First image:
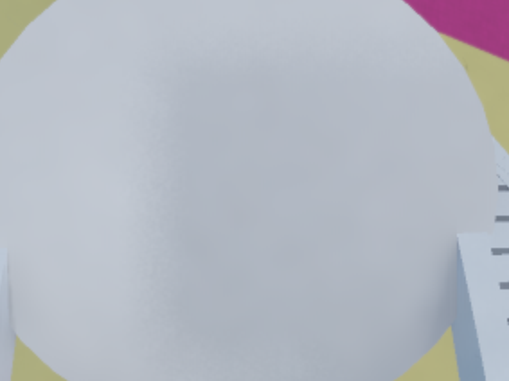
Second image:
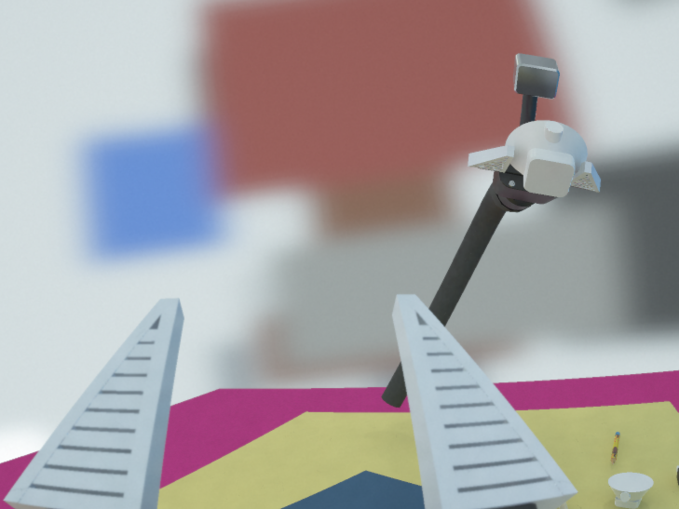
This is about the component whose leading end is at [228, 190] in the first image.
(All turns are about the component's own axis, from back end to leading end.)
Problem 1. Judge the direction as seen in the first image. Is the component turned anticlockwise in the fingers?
no

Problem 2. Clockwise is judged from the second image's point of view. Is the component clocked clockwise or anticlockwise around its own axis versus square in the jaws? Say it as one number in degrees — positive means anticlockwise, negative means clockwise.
2

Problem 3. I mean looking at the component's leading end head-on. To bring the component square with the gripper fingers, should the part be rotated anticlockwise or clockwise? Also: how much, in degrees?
clockwise, 2°
